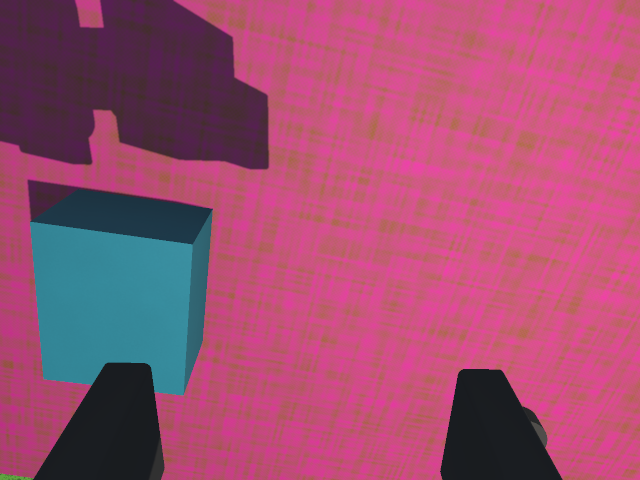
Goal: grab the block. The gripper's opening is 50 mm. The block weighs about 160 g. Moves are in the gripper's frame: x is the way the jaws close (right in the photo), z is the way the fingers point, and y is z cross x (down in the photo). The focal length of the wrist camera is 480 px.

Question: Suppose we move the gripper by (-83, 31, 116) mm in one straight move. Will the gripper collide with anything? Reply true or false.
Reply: true
